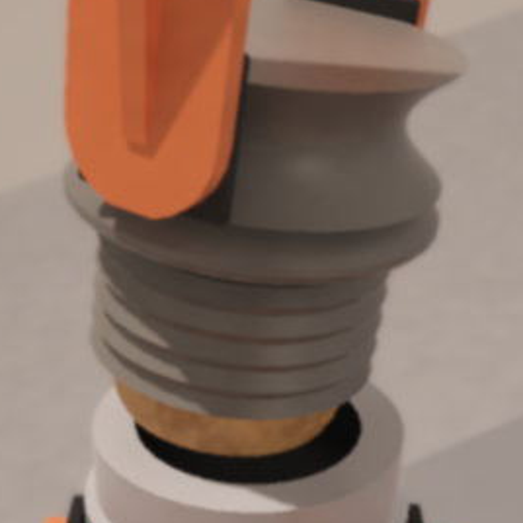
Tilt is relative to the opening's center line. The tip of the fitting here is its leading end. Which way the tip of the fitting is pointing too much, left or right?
It points too much to the left.
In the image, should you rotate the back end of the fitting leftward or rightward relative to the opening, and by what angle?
Leftward, 6°
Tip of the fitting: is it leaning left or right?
Left.
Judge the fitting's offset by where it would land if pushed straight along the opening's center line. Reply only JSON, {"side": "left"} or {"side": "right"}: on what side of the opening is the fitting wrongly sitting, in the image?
{"side": "left"}
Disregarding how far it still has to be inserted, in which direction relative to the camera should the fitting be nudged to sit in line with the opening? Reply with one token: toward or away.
toward
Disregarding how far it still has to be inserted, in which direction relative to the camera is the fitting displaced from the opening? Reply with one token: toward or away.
away
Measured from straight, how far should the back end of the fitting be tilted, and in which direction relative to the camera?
2°, away from the camera
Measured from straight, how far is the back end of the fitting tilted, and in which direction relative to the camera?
2°, toward the camera
